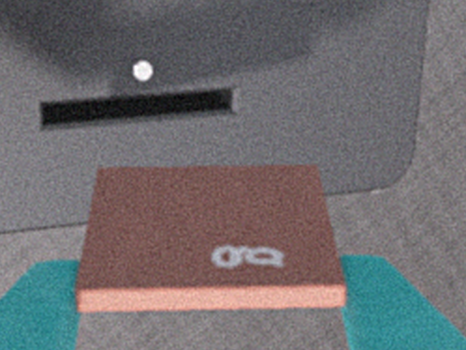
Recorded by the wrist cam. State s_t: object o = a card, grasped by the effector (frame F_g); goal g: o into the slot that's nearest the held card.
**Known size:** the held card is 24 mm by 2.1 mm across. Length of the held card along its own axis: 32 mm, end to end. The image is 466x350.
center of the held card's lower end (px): (208, 174)
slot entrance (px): (142, 108)
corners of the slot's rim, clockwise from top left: (43, 105), (234, 90), (234, 110), (44, 126)
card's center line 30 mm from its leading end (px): (211, 289)
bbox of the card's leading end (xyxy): [97, 163, 317, 184]
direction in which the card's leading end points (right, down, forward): [-0.07, -0.51, 0.86]
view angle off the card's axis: 20°
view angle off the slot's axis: 26°
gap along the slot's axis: 20.5 mm
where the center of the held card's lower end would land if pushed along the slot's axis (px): (142, 121)
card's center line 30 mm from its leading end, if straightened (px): (334, 277)

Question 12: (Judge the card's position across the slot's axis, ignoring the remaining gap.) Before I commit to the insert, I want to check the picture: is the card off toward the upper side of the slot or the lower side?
It's off toward the lower side in the picture.

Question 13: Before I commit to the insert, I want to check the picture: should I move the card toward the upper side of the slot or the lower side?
Move it toward the upper side in the picture.

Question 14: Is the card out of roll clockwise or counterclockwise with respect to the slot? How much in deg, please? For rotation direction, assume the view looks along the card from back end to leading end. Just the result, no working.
counterclockwise, 3°
